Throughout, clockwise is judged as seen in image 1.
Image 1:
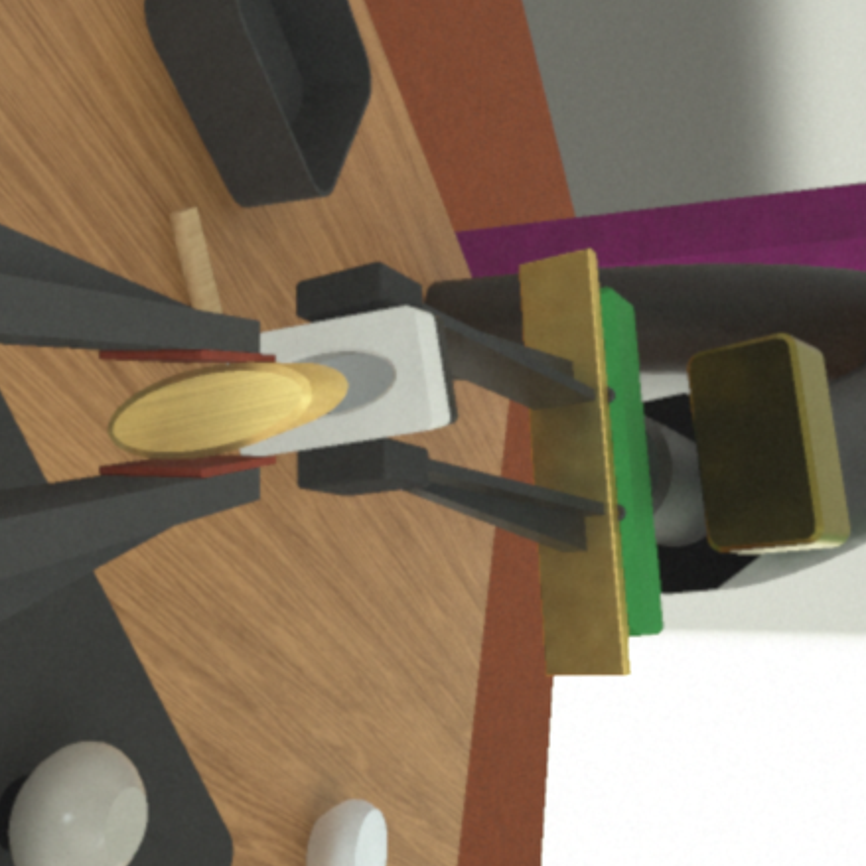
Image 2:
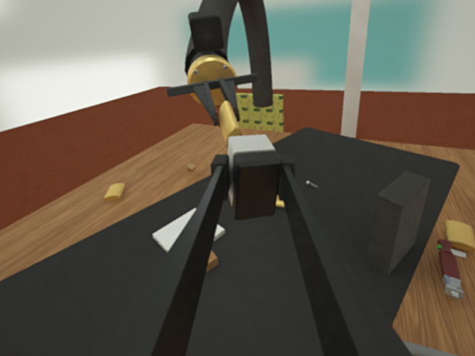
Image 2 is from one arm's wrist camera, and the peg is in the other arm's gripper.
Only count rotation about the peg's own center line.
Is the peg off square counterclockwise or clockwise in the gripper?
Counterclockwise
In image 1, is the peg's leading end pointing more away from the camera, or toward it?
Away
